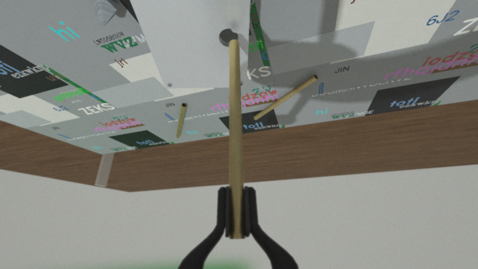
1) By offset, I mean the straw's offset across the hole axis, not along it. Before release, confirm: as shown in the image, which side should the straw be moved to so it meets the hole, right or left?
Left

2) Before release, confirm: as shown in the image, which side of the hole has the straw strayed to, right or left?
Right

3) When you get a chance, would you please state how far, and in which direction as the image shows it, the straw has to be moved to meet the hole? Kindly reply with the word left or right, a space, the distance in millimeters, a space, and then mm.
left 4.2 mm

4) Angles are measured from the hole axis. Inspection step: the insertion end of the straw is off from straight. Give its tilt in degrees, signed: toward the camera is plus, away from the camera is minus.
7.9°

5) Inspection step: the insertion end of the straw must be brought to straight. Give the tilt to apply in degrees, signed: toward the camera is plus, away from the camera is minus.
-7.9°

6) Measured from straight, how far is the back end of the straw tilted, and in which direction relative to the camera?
7.9°, away from the camera

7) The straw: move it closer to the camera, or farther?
Farther

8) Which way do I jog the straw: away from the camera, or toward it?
away

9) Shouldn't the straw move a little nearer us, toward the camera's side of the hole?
No
